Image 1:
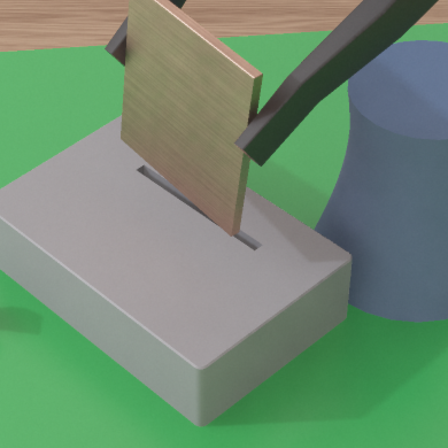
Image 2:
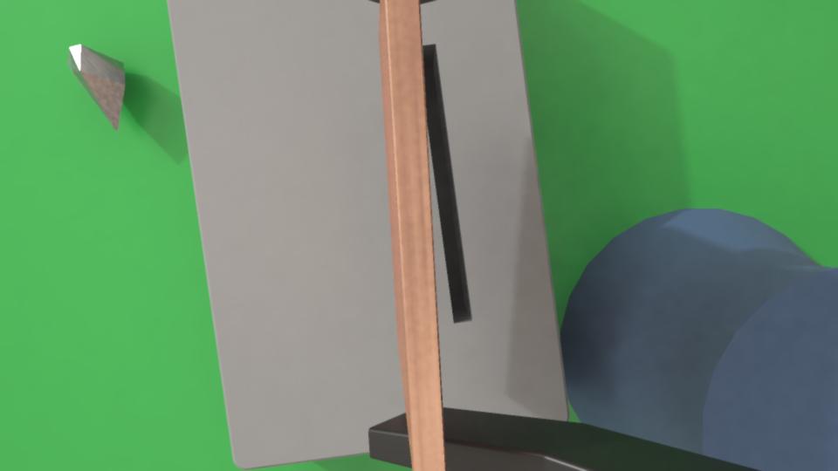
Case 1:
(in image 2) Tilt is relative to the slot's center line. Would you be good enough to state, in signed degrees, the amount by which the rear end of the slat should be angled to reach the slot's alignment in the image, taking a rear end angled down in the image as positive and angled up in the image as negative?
-5°

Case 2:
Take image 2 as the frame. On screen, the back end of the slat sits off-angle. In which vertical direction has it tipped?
Down

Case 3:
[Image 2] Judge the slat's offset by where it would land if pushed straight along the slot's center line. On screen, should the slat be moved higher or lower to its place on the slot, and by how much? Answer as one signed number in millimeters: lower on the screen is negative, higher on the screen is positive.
+2.1 mm

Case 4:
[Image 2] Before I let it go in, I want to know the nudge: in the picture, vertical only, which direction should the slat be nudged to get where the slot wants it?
Up

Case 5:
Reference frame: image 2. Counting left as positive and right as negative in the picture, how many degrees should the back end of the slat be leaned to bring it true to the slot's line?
3°

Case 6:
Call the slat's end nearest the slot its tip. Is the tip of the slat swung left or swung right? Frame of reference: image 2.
It's swung left.

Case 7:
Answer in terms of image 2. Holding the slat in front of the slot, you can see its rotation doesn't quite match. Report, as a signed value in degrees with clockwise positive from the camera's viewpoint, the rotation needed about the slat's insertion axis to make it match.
-4 degrees

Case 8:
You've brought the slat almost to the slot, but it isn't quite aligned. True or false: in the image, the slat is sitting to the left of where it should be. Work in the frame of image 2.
True

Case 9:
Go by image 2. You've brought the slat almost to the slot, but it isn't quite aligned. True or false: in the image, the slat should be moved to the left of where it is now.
False

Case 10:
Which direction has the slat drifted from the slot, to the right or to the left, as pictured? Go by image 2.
It has drifted to the left.
